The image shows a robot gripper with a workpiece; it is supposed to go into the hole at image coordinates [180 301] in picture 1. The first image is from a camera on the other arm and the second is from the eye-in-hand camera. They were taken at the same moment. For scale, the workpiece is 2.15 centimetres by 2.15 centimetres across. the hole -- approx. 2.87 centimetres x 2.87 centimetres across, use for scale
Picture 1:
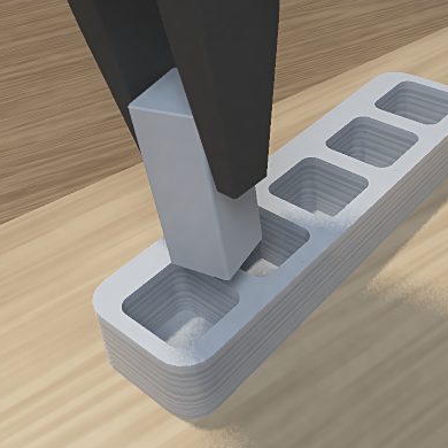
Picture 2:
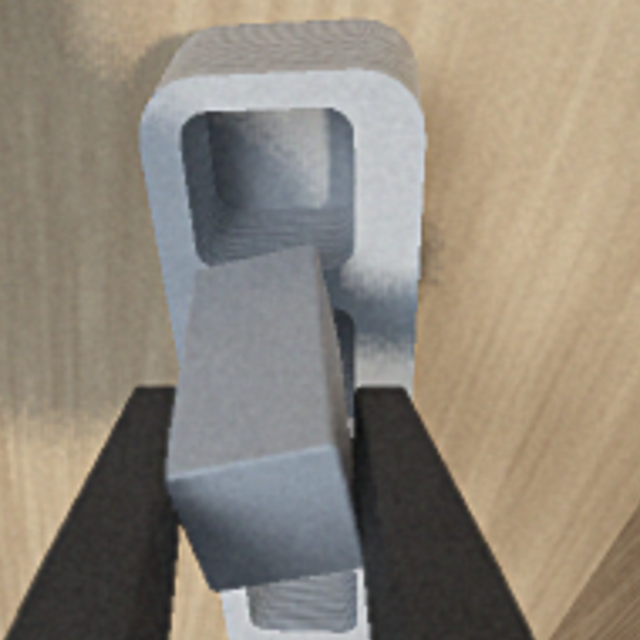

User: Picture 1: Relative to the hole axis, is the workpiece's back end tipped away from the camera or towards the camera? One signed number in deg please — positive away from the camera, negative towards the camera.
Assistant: 2

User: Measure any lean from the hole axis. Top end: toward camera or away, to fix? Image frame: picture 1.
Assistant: toward

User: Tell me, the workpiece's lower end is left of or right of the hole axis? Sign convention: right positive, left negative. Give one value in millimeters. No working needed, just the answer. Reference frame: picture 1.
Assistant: 12.8

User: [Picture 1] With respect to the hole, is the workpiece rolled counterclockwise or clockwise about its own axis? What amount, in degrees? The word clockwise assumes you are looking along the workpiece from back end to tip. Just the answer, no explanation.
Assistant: Counterclockwise, 10 degrees

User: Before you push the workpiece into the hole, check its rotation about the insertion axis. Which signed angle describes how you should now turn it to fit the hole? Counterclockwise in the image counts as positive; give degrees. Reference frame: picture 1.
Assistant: -10°

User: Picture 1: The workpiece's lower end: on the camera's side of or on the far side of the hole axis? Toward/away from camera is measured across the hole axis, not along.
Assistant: Far side

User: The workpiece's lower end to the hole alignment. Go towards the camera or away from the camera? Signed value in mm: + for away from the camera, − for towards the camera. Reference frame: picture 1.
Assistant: -11.3

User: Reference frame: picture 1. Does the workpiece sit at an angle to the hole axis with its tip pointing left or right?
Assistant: Right

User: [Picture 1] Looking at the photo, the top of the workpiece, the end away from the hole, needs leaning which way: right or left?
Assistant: right

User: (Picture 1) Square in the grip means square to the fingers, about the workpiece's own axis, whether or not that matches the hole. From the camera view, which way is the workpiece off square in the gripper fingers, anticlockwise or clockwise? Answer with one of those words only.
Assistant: anticlockwise

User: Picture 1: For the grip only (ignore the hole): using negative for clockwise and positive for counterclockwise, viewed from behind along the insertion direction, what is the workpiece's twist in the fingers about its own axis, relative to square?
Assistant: 14°
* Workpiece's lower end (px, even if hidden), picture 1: (217, 250)
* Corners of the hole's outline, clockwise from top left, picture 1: (115, 306), (179, 256), (246, 296), (182, 354)
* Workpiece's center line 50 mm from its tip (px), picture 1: (187, 105)
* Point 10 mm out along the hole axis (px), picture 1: (177, 279)
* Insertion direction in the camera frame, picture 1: [0.07, 0.71, 0.70]
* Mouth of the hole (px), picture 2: (270, 195)
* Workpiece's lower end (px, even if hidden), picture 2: (268, 310)
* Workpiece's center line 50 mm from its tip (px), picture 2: (268, 502)
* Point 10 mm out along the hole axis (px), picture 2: (264, 222)
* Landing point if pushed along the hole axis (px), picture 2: (273, 282)
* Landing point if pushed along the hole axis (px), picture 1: (218, 271)
